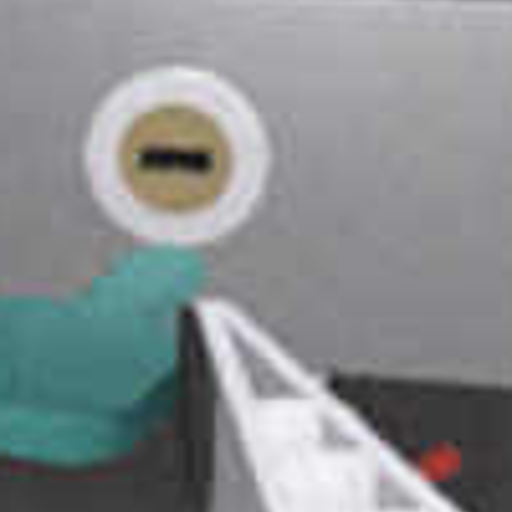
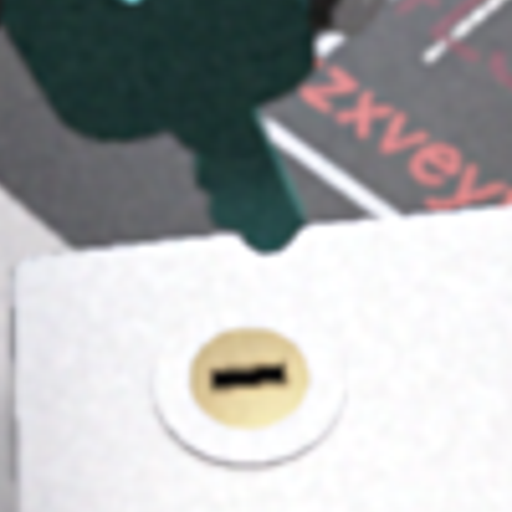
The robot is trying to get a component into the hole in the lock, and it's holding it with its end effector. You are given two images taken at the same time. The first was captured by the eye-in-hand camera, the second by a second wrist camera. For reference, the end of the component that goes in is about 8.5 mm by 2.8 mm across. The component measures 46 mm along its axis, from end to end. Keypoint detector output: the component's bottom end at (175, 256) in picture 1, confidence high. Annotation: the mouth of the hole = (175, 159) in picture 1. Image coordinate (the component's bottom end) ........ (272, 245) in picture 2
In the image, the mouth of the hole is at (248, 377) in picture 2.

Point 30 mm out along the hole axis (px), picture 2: (240, 230)
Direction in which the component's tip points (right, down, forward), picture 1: [0.41, -0.11, 0.90]
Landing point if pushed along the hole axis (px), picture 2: (276, 386)
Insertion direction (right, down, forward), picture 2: [0.18, 0.51, 0.84]
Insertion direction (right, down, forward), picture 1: [0.17, -0.17, 0.97]
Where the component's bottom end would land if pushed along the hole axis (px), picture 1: (199, 173)
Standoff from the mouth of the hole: 29.1 mm

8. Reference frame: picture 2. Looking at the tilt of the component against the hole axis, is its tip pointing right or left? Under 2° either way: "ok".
Right

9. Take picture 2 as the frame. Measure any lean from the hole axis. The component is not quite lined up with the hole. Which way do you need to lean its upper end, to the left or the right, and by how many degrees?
To the right, 15°

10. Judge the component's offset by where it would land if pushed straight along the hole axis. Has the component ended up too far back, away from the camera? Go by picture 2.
No
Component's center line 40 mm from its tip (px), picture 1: (7, 393)
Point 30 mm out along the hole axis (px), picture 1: (146, 243)
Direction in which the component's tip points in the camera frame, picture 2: [0.42, 0.50, 0.76]

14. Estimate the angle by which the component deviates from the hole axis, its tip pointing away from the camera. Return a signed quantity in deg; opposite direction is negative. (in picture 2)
-2
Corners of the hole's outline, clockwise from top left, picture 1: (139, 145), (211, 149), (211, 174), (139, 169)
